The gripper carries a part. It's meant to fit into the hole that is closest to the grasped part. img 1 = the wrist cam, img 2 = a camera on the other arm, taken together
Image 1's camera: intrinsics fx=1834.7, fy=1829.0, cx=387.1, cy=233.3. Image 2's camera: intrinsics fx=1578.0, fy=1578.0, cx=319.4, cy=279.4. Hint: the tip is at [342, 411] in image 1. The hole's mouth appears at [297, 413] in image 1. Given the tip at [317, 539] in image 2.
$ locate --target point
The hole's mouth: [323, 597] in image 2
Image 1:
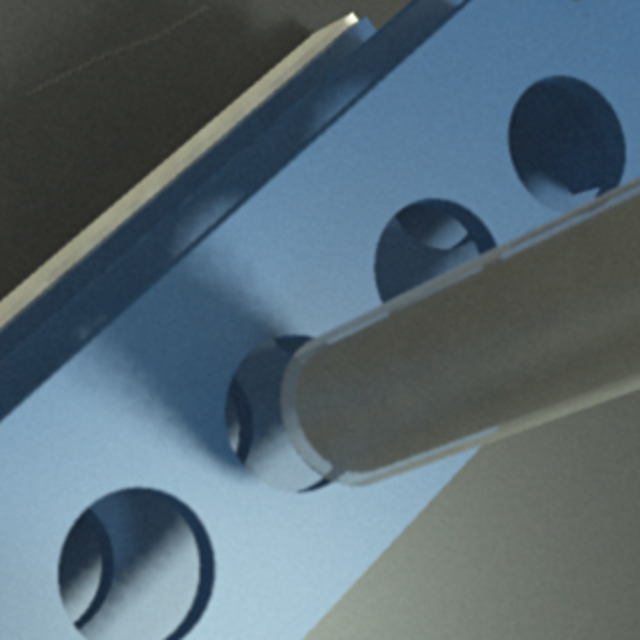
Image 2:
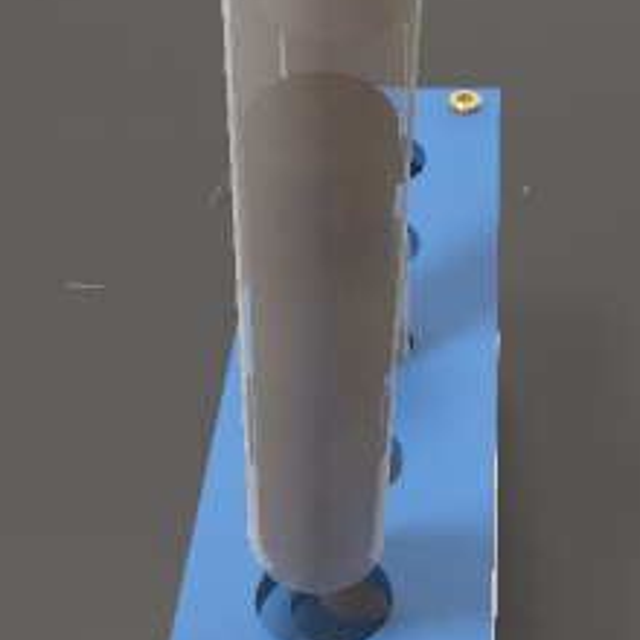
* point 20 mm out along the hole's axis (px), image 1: [400, 400]
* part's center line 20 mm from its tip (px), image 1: [471, 356]
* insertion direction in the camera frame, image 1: [-0.48, 0.14, 0.87]
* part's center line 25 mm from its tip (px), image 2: [318, 395]
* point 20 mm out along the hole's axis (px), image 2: [315, 466]
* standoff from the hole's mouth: 9 mm
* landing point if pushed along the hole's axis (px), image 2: [320, 596]
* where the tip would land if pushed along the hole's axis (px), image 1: [299, 416]
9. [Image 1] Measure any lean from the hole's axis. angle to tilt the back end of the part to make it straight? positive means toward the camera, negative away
+6°
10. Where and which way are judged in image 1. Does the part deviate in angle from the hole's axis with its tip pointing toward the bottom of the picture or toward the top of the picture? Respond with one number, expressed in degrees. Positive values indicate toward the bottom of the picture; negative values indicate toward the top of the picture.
9
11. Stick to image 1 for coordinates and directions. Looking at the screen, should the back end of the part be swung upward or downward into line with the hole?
downward
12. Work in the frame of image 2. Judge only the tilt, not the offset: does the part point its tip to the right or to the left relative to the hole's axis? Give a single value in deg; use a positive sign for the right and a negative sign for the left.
-2
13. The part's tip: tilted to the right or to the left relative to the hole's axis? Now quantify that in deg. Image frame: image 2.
2° left
